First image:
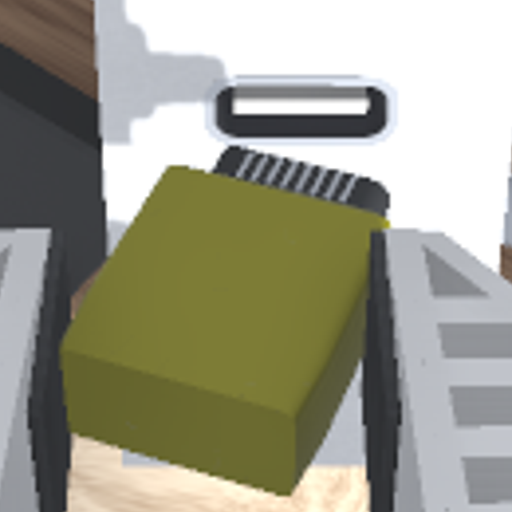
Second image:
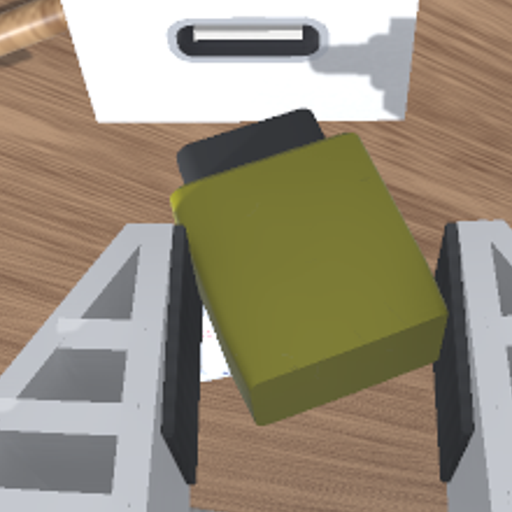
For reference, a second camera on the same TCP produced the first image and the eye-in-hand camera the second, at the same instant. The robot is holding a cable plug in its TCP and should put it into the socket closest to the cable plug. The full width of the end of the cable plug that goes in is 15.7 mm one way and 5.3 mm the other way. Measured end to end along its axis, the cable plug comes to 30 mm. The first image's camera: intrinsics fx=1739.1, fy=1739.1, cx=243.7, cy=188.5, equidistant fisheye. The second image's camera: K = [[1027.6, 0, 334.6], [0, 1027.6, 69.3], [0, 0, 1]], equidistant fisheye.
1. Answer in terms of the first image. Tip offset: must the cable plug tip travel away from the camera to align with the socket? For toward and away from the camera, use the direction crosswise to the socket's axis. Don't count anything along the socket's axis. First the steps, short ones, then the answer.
The first image: tip at (305, 182), socket at (301, 111)
The second image: tip at (245, 139), socket at (248, 40)
Let g be the gap along the axis, d the offset away from the first image's camera, and s the offset to the right in the first image
s ≈ 0.0 mm
In the first image it looks 6.3 mm out along the axis: 0.58 g + 0.82 d = 6.3
In the second image it looks 10.7 mm out along the axis: 0.78 g - 0.62 d + 0.09 s = 10.7
Solving: g = 12.7 mm, d = -1.3 mm
Answer: Yes
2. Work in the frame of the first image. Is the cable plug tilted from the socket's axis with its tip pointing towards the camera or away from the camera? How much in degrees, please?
Towards, 3°
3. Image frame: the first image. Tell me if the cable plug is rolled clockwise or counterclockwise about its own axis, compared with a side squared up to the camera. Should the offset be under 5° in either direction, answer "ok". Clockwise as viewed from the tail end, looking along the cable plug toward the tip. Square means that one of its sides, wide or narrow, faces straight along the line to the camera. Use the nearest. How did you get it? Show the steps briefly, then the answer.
Across its tip, its midline runs from (222, 162) to (389, 203)
Square to the camera, that would run from (226, 140) to (383, 225)
So it's rolled about 20° counterclockwise
Answer: Counterclockwise
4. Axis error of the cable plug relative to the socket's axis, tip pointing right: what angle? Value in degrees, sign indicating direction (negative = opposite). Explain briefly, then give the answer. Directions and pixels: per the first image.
Tip at (305, 182)
20 mm back along its center line: (221, 337)
If it were straight, that would be at (311, 335)
The difference has a component of 91.2 px left
At about 12.49 px/mm, that's 91.2 / 12.49 = 7.3 mm
Its tail end leans asin(7.3 / 20) = 21° that way, so its tip points right
Answer: 21
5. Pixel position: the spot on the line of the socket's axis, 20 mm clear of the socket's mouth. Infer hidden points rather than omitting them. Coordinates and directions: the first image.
(307, 246)
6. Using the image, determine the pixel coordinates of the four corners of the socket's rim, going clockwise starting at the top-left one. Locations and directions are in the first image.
(213, 85), (389, 85), (386, 137), (214, 137)
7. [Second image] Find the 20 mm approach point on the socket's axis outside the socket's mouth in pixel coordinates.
(242, 191)
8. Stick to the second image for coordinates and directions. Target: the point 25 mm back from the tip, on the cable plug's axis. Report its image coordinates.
(332, 331)
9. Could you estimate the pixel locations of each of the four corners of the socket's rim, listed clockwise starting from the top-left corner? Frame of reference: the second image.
(174, 24), (319, 23), (319, 56), (179, 57)
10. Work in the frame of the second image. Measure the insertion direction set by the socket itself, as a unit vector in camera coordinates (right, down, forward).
[-0.02, -0.80, 0.60]
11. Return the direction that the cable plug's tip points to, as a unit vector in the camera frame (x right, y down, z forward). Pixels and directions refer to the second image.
[-0.38, -0.69, 0.61]
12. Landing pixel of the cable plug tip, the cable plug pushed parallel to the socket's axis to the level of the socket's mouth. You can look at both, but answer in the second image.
(248, 47)
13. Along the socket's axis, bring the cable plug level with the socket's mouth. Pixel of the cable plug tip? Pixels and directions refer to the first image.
(301, 100)
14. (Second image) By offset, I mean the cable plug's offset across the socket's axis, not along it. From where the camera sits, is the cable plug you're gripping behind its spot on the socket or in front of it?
Behind
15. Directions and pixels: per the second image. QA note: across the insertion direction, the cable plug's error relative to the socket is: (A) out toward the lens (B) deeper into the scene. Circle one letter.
B
